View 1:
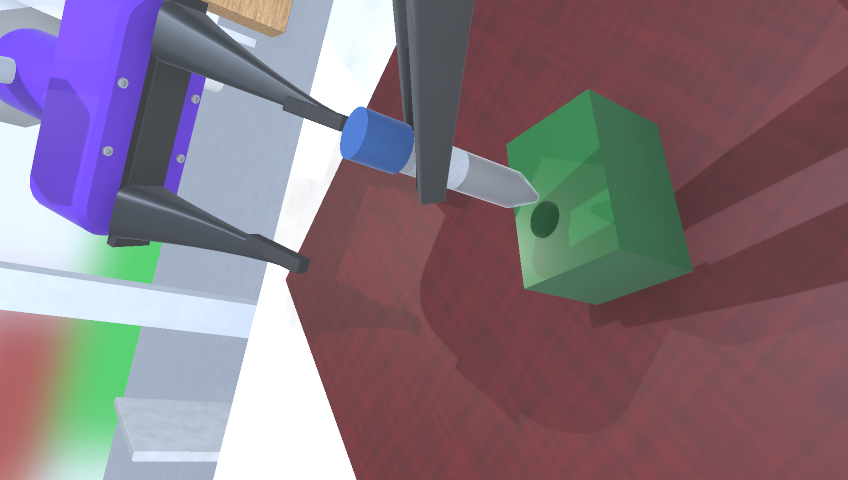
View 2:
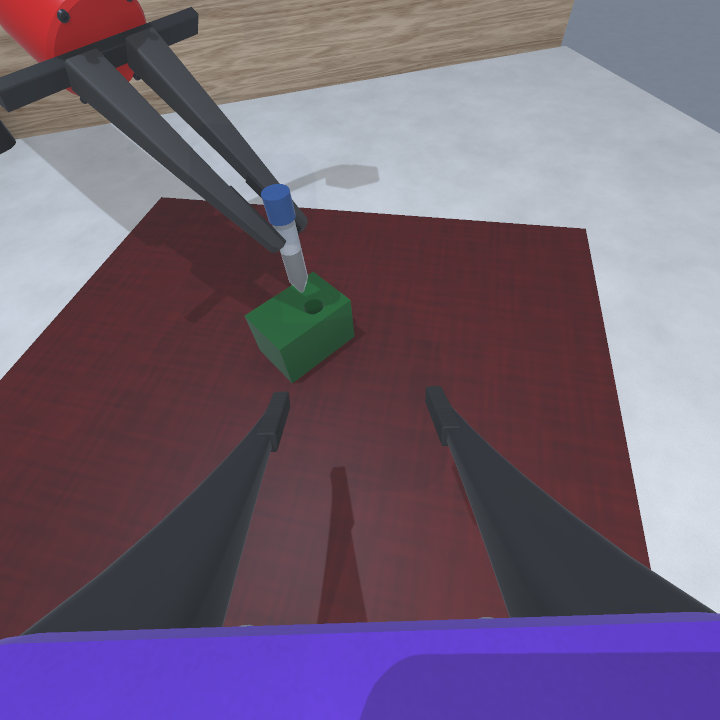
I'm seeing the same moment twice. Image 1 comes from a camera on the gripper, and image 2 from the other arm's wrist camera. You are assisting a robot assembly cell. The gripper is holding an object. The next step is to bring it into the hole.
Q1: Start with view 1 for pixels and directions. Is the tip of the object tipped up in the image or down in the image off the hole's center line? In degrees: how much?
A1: 1 degree down
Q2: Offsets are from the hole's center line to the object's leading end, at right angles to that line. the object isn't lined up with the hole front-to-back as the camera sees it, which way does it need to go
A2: back, away from the camera
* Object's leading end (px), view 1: (536, 198)
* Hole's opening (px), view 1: (544, 219)
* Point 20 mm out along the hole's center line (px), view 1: (502, 205)
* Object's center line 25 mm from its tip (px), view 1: (479, 177)
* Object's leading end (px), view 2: (301, 290)
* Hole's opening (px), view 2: (313, 306)
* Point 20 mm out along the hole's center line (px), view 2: (308, 284)
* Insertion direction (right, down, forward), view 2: [0.07, 0.58, 0.82]
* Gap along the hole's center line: 11 mm
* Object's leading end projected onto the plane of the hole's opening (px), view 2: (304, 302)
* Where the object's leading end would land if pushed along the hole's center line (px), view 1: (559, 206)
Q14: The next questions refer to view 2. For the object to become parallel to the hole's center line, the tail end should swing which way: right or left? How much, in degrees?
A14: 1 degree right
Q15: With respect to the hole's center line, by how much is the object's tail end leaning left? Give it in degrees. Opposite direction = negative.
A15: +1
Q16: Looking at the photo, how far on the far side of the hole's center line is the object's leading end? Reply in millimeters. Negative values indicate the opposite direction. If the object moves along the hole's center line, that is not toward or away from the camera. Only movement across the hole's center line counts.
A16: +5
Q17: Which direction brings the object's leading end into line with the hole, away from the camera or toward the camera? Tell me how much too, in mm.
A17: 5 mm toward
